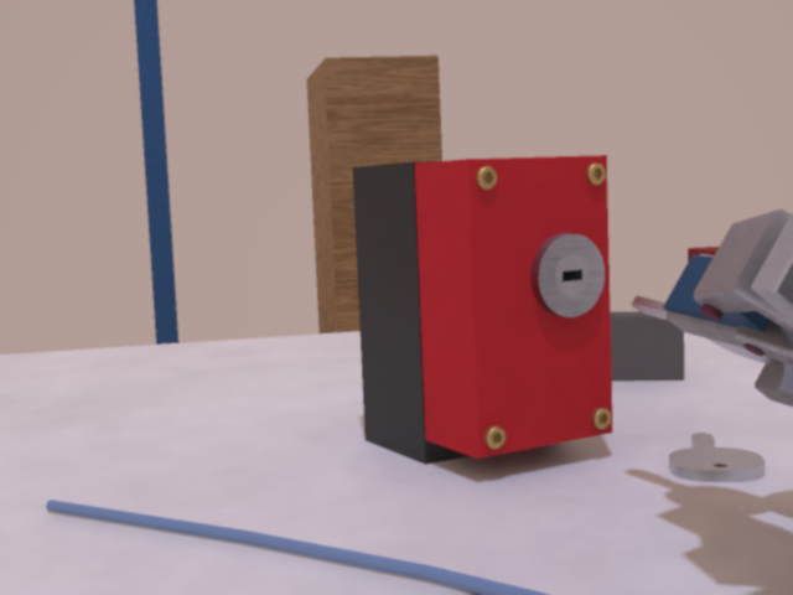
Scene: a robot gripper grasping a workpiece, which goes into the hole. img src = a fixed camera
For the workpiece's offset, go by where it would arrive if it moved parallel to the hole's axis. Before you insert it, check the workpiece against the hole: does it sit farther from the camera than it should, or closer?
Farther

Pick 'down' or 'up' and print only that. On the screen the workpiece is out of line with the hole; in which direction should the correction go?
up

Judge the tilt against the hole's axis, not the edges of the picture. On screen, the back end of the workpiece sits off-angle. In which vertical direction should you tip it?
Up

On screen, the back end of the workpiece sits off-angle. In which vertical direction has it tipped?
Down

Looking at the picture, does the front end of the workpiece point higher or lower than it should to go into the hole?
higher

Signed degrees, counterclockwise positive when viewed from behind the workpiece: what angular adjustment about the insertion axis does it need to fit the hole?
+35.0
